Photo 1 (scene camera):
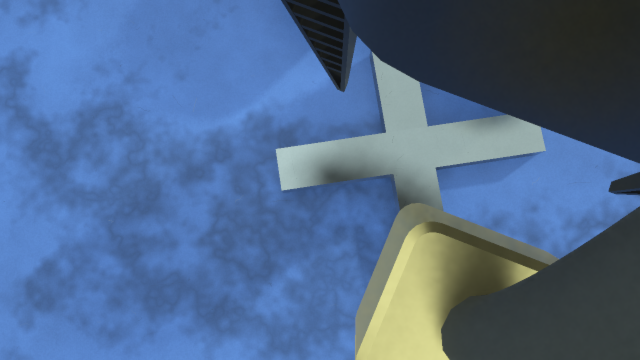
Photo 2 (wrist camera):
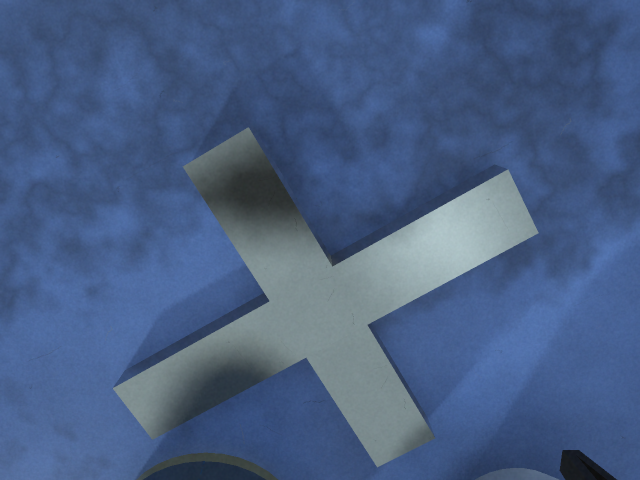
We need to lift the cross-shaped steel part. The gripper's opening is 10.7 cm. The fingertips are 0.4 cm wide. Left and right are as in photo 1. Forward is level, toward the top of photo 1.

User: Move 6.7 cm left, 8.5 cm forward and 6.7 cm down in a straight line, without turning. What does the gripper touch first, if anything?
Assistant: Nothing
